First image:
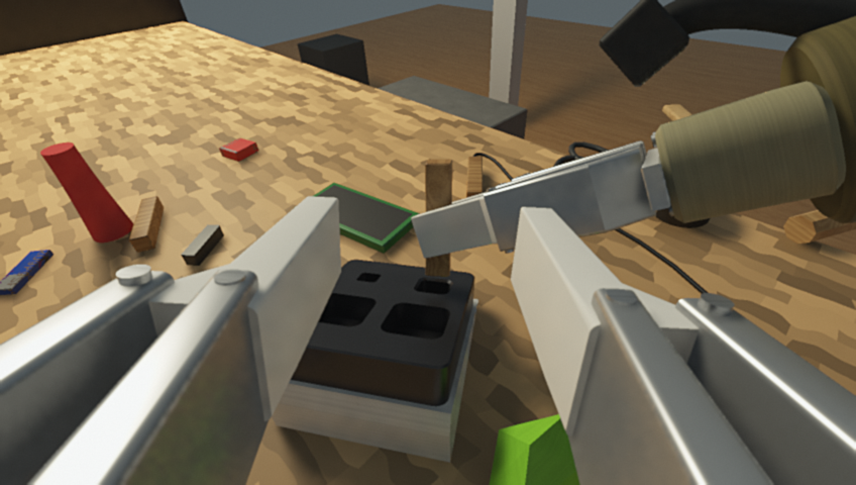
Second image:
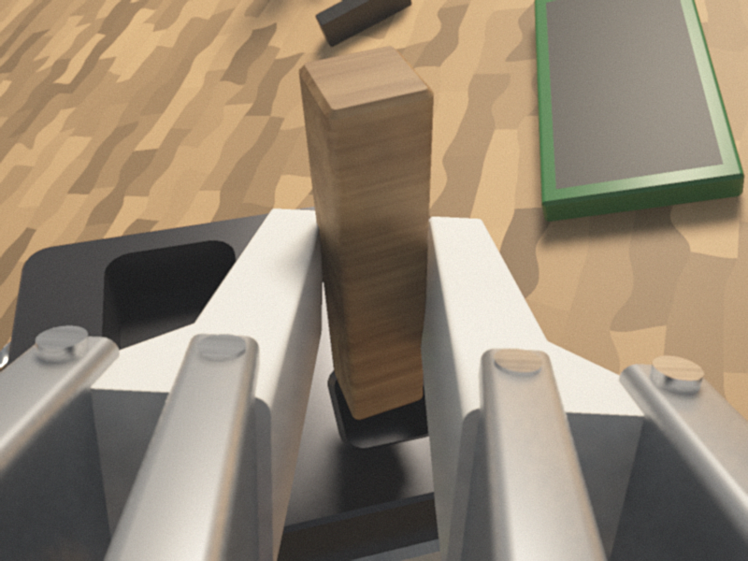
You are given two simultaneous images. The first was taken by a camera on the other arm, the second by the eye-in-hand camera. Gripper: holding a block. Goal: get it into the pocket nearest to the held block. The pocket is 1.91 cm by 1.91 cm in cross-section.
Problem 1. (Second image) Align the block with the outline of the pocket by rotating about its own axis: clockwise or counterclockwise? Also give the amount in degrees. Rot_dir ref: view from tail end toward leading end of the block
6.7° clockwise
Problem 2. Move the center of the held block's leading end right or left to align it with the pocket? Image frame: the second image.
right
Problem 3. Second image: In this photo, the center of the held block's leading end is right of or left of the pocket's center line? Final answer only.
left
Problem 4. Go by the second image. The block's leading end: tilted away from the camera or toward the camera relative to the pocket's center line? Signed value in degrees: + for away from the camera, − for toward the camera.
-0.8
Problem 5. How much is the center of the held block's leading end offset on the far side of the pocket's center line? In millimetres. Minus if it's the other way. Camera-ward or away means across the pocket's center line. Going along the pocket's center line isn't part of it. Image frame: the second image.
-3.4
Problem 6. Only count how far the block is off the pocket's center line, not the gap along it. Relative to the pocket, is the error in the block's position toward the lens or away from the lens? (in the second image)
Toward the lens
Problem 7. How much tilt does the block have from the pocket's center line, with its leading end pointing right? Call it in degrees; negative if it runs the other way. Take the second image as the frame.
2.0
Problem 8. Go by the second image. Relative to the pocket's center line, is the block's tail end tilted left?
yes
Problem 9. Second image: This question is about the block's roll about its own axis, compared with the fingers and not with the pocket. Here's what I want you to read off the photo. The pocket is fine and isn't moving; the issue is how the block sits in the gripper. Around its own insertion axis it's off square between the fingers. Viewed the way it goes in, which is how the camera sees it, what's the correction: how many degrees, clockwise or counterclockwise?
22.6 degrees clockwise
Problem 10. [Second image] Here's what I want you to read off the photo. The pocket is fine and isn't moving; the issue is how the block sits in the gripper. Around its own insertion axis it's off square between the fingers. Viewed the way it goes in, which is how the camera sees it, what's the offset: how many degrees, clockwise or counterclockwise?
22.6 degrees counterclockwise
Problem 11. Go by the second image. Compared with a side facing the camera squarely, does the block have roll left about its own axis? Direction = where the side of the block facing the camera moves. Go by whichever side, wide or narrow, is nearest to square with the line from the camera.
no
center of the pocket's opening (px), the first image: (433, 285)
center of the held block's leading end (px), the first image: (438, 271)
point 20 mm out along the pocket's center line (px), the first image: (434, 255)
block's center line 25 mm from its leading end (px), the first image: (438, 232)
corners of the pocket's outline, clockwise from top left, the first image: (422, 277), (451, 281), (445, 294), (414, 290)
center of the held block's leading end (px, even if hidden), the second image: (377, 383)
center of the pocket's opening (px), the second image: (383, 399)
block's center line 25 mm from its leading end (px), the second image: (373, 297)
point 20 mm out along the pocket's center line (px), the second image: (385, 340)
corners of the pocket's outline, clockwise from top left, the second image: (330, 372), (414, 355), (440, 428), (349, 447)
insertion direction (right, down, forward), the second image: [-0.01, 0.69, 0.72]
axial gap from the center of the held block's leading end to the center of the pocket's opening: 10.5 mm
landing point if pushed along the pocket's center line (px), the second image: (376, 412)
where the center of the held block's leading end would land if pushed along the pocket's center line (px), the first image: (437, 287)
